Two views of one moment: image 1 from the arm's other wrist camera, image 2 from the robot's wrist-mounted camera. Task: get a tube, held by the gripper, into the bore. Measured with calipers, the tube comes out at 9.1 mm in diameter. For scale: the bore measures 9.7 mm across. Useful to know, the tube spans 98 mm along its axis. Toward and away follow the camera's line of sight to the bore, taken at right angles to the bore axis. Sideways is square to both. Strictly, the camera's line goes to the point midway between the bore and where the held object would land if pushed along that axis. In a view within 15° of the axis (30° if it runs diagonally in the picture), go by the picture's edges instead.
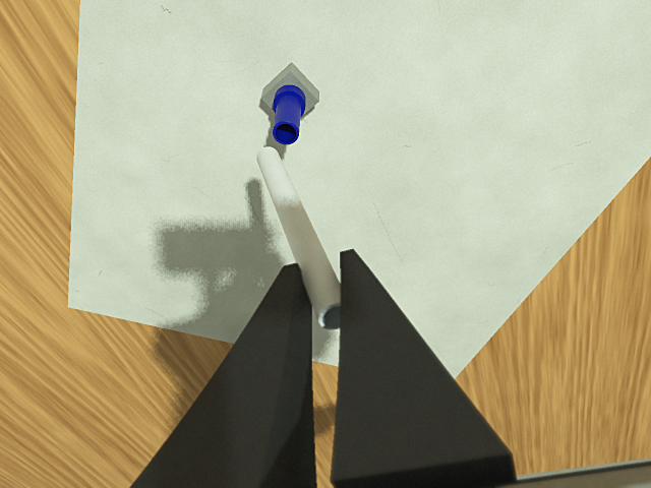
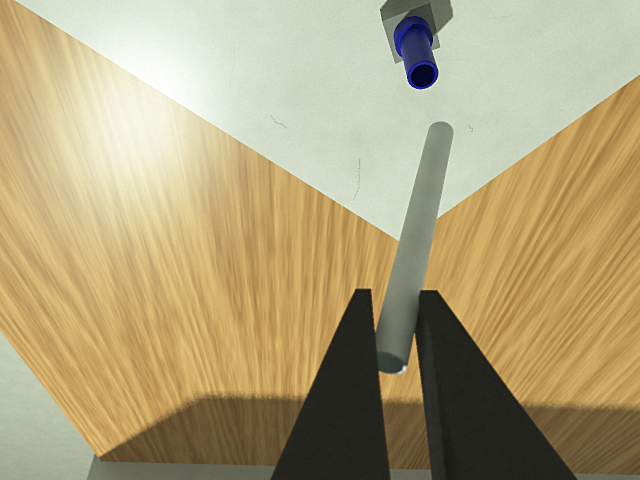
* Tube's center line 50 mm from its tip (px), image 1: (294, 220)
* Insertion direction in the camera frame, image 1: [0.00, -0.64, 0.77]
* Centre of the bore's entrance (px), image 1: (285, 133)
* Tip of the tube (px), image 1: (267, 157)
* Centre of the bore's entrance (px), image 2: (422, 75)

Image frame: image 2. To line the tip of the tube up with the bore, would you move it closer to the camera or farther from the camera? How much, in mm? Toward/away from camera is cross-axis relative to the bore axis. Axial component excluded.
Closer, 7.0 mm
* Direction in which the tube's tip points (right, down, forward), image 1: [-0.27, -0.55, 0.79]
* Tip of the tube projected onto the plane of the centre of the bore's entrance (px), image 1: (273, 124)
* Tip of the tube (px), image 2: (440, 132)

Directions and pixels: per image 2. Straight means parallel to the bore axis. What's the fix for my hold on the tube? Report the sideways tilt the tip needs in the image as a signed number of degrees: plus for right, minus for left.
-15°

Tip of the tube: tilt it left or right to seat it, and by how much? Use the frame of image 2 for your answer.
Left by 15°

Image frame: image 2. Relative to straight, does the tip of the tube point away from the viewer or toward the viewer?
away
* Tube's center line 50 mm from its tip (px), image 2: (419, 225)
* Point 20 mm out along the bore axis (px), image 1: (282, 155)
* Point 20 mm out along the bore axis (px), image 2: (430, 103)
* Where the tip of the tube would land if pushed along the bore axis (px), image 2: (429, 90)

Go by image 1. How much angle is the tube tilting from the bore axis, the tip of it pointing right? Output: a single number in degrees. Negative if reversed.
-14

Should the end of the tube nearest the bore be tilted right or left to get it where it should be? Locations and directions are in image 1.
right

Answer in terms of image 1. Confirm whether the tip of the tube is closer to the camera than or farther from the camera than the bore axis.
Closer
